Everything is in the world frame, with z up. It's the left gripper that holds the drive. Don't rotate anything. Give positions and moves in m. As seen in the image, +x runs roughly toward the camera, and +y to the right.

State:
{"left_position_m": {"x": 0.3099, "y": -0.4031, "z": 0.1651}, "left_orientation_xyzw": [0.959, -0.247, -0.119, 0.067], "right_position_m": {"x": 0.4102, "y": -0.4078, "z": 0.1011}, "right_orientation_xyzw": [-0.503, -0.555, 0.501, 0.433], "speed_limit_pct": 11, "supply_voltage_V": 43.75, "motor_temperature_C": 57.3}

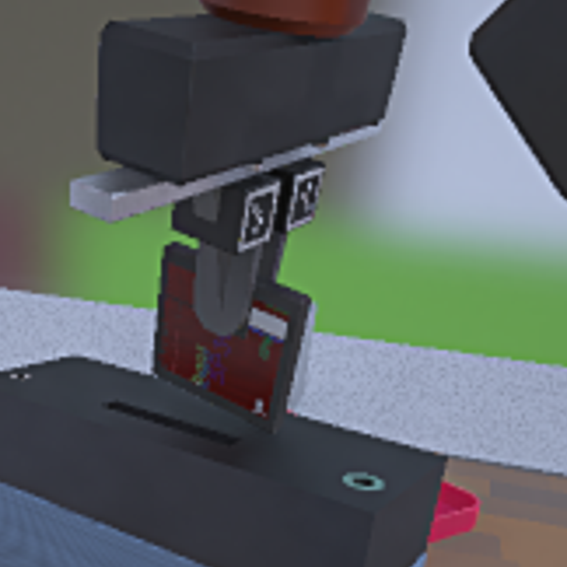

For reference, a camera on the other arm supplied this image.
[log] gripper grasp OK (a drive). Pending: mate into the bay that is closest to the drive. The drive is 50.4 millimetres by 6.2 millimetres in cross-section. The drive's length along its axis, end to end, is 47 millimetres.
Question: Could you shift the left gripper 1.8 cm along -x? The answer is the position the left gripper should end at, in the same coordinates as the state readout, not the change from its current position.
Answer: {"x": 0.2919, "y": -0.4031, "z": 0.1651}
